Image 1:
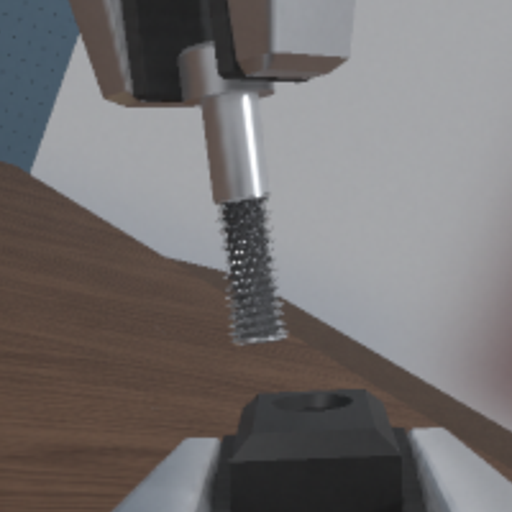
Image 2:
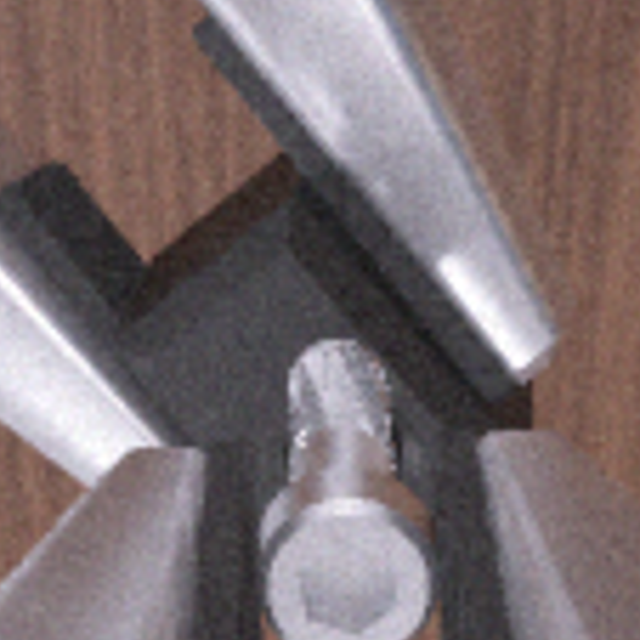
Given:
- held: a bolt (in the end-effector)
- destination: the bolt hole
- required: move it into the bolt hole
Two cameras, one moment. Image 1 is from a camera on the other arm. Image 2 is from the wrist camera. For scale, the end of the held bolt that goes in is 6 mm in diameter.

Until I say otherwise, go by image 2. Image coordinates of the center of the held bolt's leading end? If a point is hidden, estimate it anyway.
(338, 383)
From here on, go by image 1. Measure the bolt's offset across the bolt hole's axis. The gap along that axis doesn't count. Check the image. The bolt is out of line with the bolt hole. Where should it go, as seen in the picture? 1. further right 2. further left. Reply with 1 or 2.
1
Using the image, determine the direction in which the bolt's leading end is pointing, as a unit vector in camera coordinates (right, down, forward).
[0.12, 0.99, 0.10]
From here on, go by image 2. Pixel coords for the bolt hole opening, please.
(352, 456)
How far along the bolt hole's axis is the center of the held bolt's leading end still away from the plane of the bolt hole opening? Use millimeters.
8 mm
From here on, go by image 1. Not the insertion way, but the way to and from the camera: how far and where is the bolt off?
6 mm too close to the camera
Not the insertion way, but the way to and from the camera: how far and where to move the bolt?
6 mm farther from the camera
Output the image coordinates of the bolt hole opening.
(311, 402)
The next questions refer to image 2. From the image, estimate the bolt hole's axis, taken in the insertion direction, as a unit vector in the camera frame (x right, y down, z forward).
[0.13, -0.33, 0.94]
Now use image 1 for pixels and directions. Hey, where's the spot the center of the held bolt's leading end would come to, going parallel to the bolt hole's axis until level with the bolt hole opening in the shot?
(263, 417)
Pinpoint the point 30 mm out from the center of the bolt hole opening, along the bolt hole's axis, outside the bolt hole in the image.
(298, 119)
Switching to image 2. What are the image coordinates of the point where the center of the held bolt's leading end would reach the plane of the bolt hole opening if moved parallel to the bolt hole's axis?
(348, 340)
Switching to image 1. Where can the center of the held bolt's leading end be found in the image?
(259, 341)
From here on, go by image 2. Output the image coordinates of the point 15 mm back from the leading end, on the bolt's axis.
(342, 477)
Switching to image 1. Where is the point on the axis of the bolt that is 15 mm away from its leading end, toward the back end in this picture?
(241, 193)
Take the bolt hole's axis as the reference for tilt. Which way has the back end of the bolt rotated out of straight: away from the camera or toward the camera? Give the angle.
Away from the camera, 4°
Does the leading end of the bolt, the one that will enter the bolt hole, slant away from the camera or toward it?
toward
